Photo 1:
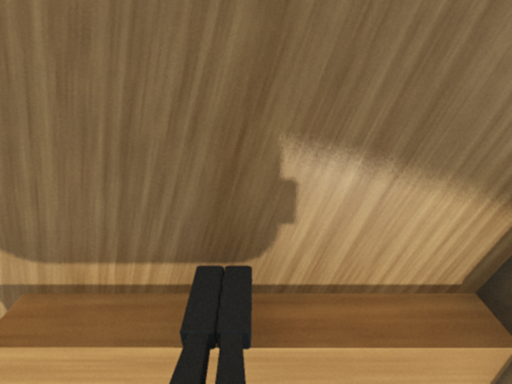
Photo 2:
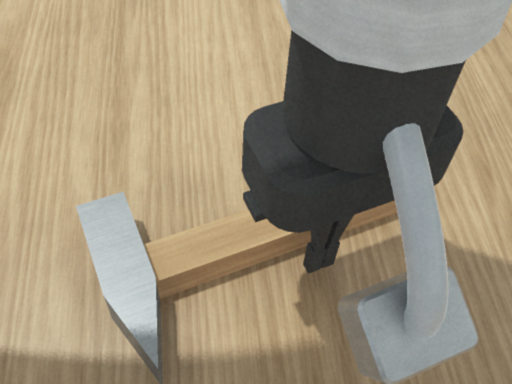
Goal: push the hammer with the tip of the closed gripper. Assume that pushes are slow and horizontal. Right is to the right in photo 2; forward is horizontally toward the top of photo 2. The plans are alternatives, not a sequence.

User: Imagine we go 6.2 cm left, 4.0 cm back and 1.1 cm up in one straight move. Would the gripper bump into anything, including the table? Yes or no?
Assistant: No

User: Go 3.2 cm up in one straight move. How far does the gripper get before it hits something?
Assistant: All the way

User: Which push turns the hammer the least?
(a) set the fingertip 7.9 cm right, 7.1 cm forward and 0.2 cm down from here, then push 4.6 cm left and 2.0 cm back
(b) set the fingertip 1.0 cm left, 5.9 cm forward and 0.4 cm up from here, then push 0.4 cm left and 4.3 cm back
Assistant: (a)

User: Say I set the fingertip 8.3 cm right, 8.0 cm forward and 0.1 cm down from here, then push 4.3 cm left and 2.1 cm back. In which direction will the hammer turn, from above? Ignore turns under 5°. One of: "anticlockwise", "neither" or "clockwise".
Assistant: neither
